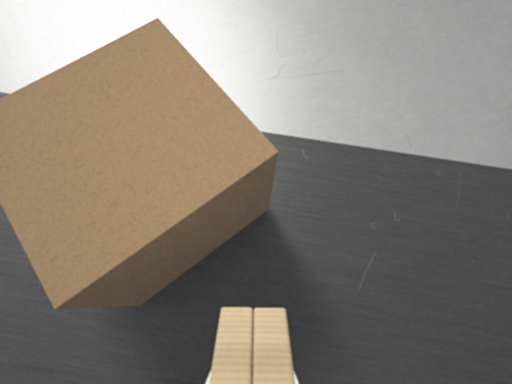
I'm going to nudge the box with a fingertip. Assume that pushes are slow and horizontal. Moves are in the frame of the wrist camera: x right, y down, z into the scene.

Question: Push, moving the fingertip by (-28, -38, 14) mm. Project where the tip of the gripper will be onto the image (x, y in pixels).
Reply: (183, 207)

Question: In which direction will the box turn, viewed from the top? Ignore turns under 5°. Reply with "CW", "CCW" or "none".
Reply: none
